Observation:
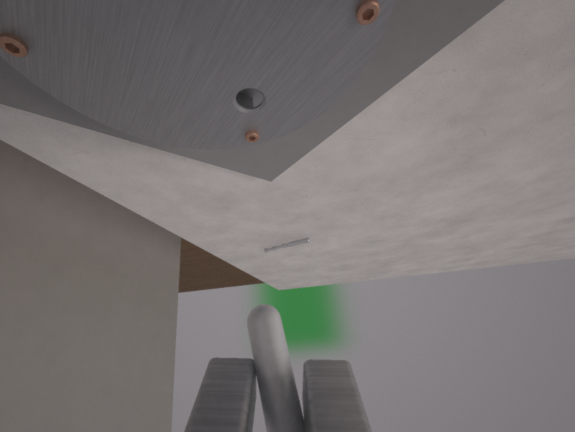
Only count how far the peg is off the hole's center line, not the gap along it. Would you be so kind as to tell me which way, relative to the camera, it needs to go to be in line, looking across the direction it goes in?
Toward the camera

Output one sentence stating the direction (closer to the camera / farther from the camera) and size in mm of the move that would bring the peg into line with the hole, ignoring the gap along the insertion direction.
Move it 4 mm closer to the camera.

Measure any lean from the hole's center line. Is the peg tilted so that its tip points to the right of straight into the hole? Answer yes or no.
no

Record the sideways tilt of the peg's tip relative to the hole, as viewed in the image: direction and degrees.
Left, 8.9°
